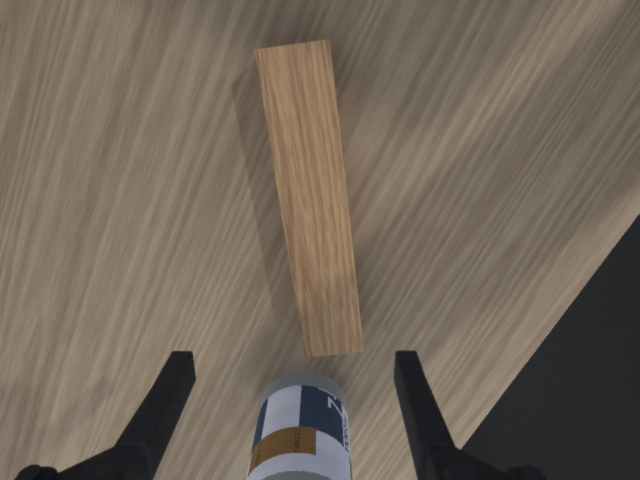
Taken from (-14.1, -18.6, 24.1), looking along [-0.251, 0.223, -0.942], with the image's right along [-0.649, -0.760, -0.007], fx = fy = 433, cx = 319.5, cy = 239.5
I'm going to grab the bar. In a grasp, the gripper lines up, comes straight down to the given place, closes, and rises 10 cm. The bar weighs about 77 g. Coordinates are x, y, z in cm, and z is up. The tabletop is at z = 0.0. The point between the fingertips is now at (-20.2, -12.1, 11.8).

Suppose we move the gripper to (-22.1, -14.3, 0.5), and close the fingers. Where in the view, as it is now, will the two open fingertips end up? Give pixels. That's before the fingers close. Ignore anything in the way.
(299, 246) and (414, 246)

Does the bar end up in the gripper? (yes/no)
no

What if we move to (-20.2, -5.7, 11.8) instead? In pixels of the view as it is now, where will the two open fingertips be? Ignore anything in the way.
(74, 460) and (255, 460)

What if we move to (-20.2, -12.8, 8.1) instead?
(231, 301) and (393, 301)

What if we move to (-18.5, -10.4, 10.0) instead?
(143, 331) and (321, 330)

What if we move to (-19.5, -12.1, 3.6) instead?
(230, 259) and (361, 259)
